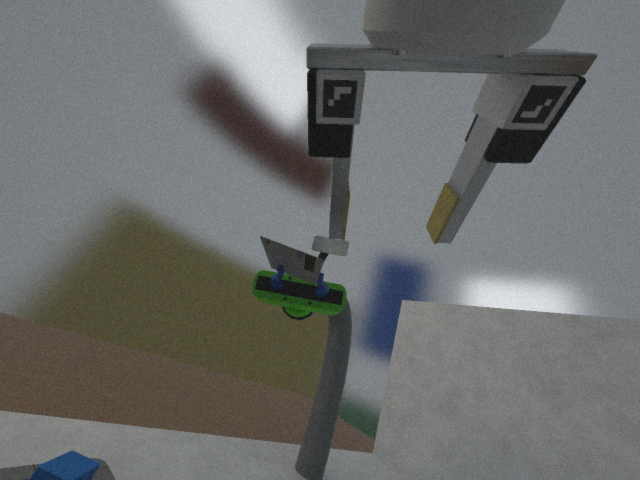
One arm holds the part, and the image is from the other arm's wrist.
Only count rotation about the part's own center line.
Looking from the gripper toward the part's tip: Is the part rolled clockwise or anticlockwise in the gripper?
anticlockwise
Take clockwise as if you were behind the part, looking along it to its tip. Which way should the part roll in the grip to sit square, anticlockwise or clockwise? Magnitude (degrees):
clockwise, 11°
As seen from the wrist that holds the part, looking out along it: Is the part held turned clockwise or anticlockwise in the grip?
anticlockwise
